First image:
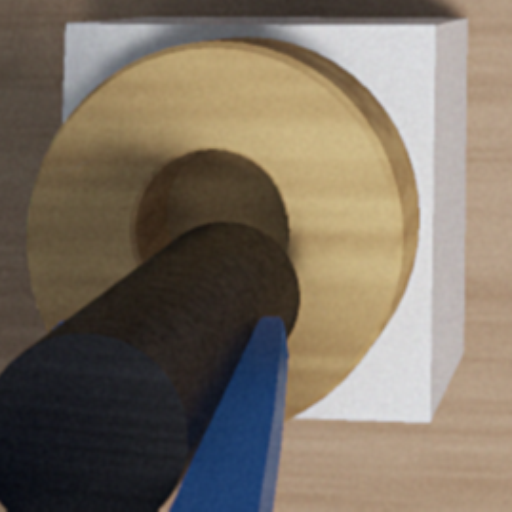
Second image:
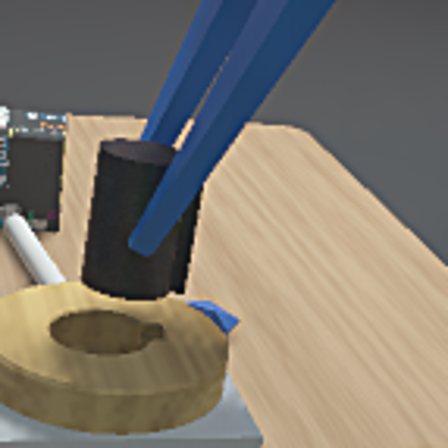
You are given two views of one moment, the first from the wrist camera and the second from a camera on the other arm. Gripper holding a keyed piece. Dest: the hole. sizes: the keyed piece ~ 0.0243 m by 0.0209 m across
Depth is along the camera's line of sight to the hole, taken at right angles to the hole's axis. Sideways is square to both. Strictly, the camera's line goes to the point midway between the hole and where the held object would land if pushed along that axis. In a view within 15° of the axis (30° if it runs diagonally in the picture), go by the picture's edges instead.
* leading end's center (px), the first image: (224, 297)
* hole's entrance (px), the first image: (209, 229)
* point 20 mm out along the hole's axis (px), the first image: (125, 277)
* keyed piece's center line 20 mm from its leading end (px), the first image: (145, 376)
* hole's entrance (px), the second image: (99, 331)
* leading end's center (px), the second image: (124, 284)
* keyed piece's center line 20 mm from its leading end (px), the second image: (137, 201)
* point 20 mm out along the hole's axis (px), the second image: (107, 250)
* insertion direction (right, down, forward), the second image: [-0.12, 0.87, 0.47]
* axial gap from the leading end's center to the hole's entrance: 8.7 mm
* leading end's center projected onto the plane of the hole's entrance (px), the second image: (121, 318)
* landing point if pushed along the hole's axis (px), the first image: (253, 274)
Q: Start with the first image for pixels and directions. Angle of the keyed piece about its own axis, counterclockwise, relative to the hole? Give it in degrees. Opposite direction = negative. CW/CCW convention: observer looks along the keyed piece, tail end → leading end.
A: -5.6
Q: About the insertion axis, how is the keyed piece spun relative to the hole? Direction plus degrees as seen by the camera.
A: CW 5.6°
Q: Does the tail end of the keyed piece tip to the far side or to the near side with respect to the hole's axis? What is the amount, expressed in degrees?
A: near side, 0.9°
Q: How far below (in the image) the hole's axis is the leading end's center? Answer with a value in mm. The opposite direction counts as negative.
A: 9.3
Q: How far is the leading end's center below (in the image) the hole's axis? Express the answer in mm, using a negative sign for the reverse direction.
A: 9.3
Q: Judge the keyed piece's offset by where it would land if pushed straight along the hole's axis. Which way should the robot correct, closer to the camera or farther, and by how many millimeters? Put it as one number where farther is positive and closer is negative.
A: +2.2 mm
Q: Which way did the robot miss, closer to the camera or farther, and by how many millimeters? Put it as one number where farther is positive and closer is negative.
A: -2.2 mm
